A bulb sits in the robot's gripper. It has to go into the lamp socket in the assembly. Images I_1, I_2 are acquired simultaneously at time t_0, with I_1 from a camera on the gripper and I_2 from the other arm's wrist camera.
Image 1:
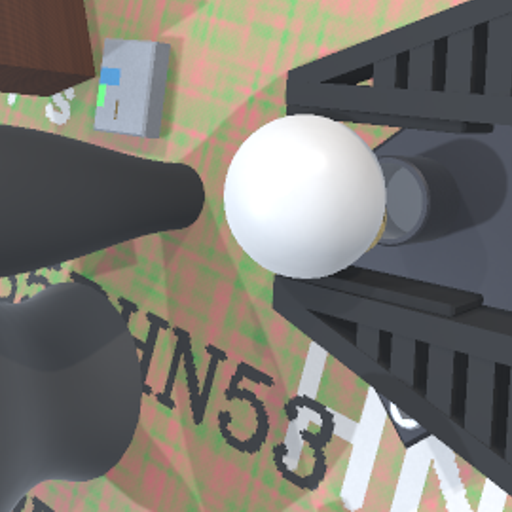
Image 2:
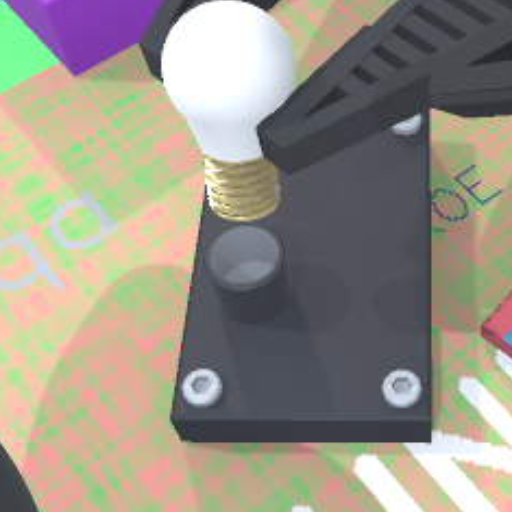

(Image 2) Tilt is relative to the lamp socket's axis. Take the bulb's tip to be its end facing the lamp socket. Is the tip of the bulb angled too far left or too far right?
Too far left

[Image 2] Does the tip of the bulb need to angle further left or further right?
Further right

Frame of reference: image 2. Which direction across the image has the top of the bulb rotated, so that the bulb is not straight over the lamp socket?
Right

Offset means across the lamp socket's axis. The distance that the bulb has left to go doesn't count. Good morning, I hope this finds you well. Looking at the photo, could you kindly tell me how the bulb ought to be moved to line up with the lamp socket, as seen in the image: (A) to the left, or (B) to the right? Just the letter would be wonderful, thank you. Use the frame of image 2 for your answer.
A

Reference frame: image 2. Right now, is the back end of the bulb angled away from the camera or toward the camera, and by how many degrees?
Away from the camera, 17 degrees

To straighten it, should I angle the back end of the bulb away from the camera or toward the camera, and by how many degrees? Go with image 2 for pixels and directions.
Toward the camera, 17 degrees
